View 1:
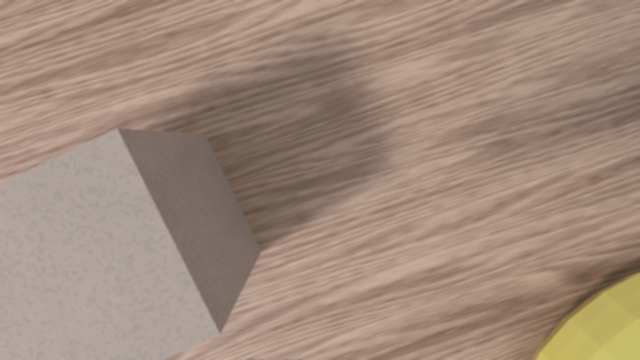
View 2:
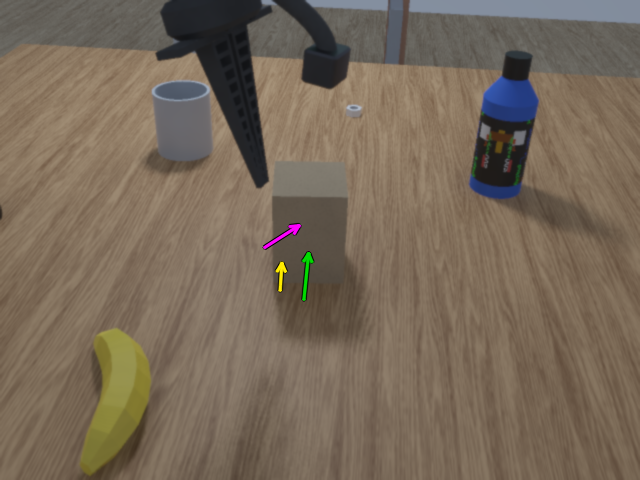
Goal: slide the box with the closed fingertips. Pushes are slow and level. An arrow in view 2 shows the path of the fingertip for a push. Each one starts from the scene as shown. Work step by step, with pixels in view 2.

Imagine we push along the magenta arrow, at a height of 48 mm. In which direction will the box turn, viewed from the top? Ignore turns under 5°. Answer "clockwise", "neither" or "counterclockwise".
Center of mass: (309, 221)
Path: (264, 247) to (298, 225)
The line of the push goes through the center of mass.
The fingertip meets that side 38° from head-on, so it slides along it, and the force ends up left of the center of mass.
That turns it clockwise.
Answer: clockwise

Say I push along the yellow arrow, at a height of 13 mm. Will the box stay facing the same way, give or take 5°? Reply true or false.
Center of mass: (309, 221)
Path: (280, 290) to (281, 263)
Looking along the push, its line passes 24 mm left of the center of mass.
Pushing on the left turns it clockwise.
Answer: false
